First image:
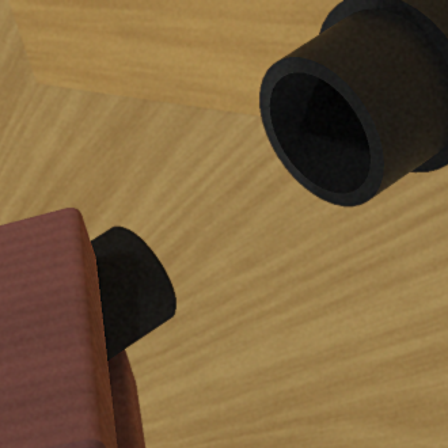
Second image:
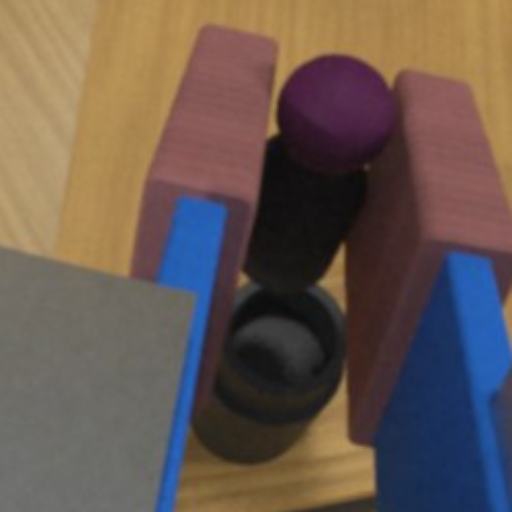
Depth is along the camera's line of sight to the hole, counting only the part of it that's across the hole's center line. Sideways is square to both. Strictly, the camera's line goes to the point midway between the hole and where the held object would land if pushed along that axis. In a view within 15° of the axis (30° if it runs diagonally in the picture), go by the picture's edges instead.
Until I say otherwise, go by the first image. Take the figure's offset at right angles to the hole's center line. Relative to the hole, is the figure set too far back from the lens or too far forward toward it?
Too far back from the lens, 5 mm.

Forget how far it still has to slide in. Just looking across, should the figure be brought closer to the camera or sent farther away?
closer

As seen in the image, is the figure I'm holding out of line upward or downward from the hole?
downward
